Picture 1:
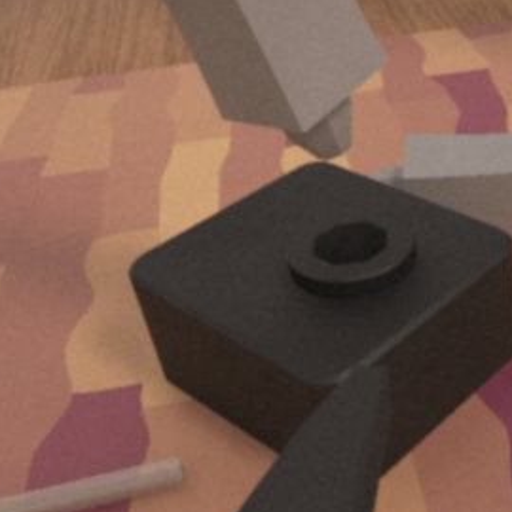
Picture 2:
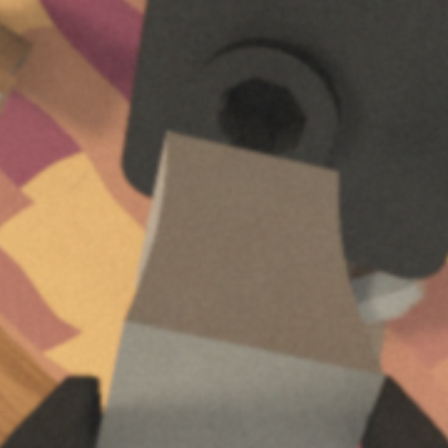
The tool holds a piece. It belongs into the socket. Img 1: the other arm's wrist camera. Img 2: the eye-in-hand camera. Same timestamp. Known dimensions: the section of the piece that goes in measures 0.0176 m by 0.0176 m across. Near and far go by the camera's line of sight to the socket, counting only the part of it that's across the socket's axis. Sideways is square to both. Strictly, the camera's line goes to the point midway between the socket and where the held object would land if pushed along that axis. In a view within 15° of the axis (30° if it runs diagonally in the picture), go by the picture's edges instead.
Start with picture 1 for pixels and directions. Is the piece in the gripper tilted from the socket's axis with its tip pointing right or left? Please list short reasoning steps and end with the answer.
Tip at [334, 149]
30 mm back along its center line: [283, 47]
If it were straight, that would be at [315, 39]
The difference has a component of 33.8 px left
At about 4.23 px/mm, that's 33.8 / 4.23 = 8.0 mm
Its back end leans asin(8.0 / 30) = 15° that way, so its tip points right
Final answer: right
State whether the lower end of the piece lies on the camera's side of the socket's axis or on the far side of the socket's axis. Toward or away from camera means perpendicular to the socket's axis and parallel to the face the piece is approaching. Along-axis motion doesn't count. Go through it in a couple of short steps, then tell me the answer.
Picture 1: tip at [334, 149], socket at [350, 241]
Picture 2: tip at [235, 188], socket at [260, 120]
Let g be the gap along the axis, d the offset away from picture 1's camera, and s the offset to the right in picture 1
s ≈ 0.1 mm
In picture 1 it looks 24.4 mm out along the axis: 0.84 g + 0.55 d = 24.4
In picture 2 it looks 0.8 mm across the axis (right is positive): 0.85 d - 0.53 s = 0.8
Solving: g = 28.4 mm, d = 1.0 mm
Final answer: far side
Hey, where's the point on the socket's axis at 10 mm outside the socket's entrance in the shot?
[345, 211]
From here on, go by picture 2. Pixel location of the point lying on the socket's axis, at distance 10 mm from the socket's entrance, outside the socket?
[251, 141]
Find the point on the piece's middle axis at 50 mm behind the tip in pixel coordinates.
[231, 309]
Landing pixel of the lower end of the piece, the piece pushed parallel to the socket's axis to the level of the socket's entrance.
[263, 124]
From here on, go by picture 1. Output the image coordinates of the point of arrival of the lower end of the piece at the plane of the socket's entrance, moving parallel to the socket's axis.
[350, 239]
